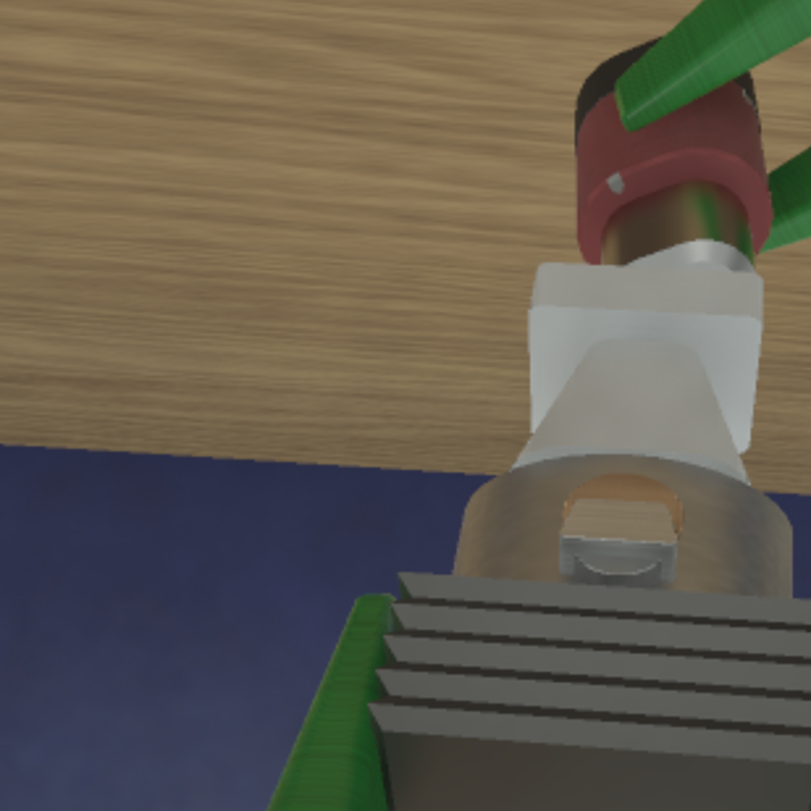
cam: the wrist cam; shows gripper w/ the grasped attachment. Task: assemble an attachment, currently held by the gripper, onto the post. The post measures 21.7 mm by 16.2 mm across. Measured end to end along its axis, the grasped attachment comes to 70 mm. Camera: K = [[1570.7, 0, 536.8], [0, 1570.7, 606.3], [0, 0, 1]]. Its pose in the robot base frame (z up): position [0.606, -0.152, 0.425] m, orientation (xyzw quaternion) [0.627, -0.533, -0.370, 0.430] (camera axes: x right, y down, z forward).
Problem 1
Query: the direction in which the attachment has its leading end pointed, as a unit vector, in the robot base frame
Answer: [-0.33, -0.16, -0.93]
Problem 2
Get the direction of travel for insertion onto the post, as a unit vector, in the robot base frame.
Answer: [-0.37, -0.07, -0.93]
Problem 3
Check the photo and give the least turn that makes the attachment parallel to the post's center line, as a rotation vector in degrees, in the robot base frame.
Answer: [5, 3, -2]
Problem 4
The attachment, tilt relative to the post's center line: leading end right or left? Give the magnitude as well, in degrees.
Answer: Right, 6°
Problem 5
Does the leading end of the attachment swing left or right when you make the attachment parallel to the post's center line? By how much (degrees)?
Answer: Left, 6°
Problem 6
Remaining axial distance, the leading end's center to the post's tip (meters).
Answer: 0.0272 m
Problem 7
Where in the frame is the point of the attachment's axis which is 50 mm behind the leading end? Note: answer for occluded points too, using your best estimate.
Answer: [613, 662]
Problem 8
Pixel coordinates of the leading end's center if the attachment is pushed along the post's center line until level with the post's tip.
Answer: [639, 208]
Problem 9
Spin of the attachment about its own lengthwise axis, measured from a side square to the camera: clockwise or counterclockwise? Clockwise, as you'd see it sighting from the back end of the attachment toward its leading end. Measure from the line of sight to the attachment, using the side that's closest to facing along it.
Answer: Counterclockwise
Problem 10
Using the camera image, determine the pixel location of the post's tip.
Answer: [680, 306]
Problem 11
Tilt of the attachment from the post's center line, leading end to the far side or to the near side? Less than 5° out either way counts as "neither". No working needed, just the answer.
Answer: neither
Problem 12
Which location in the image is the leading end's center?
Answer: [646, 336]
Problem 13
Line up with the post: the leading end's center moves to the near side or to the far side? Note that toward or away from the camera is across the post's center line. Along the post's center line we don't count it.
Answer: Far side
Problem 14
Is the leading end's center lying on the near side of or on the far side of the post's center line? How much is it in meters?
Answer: Near side, 0.0160 m
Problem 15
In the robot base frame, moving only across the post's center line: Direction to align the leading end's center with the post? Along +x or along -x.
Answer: -x
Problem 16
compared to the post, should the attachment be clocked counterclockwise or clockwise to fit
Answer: counterclockwise
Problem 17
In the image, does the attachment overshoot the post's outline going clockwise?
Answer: Yes.
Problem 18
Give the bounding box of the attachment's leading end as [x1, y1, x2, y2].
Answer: [536, 260, 764, 408]
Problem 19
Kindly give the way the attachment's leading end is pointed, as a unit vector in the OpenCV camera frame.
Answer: [0.11, -0.75, 0.66]
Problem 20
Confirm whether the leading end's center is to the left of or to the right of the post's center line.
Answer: Left
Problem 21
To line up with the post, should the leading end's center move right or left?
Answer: Right
